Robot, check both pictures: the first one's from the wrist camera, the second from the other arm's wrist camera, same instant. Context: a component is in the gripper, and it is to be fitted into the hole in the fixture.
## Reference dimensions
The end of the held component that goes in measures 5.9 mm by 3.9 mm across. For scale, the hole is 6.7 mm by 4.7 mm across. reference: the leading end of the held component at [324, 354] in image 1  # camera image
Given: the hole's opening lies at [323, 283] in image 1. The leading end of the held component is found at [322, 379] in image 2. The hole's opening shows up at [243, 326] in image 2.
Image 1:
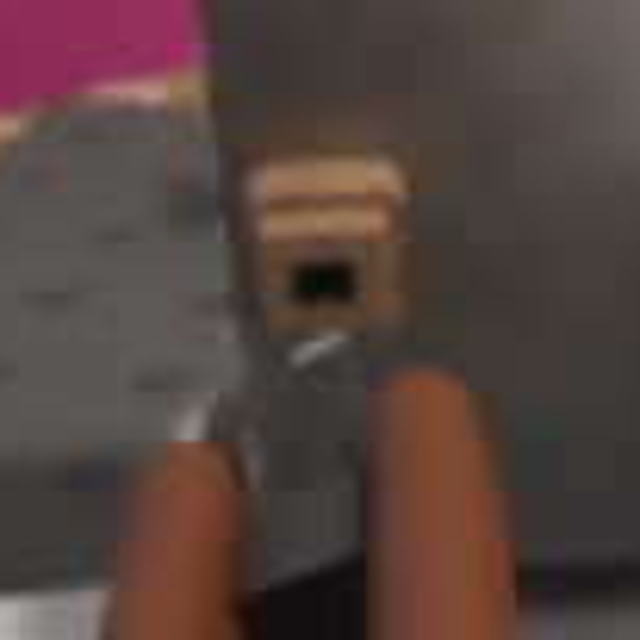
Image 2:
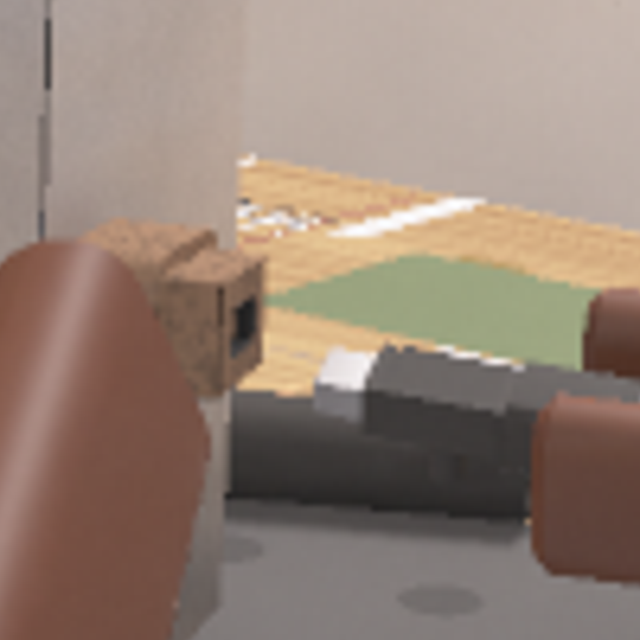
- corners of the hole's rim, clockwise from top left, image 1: [292, 266], [351, 262], [355, 300], [295, 304]
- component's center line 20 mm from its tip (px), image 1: [322, 452]
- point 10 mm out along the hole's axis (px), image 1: [321, 320]
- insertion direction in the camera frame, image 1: [0.00, -0.45, 0.89]
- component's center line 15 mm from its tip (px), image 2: [462, 405]
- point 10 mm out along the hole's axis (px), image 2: [336, 337]
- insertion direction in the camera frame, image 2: [-0.98, -0.10, 0.18]
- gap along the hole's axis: 9 mm
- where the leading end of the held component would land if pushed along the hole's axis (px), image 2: [241, 369]
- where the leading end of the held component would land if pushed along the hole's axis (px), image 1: [325, 321]
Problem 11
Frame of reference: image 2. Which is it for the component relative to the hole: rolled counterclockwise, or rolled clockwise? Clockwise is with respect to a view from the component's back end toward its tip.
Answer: counterclockwise
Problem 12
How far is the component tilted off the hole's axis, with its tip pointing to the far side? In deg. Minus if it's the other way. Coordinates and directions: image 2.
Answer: -1.1
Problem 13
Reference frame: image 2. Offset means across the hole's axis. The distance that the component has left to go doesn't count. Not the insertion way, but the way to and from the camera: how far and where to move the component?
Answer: 1 mm closer to the camera
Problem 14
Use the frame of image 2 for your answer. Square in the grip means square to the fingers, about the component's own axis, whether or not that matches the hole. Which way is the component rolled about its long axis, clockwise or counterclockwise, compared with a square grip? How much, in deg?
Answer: Can't tell exactly from this view: somewhere between 6.0 deg clockwise and 23.0 deg counterclockwise. I'd look again from closer, or from another side.
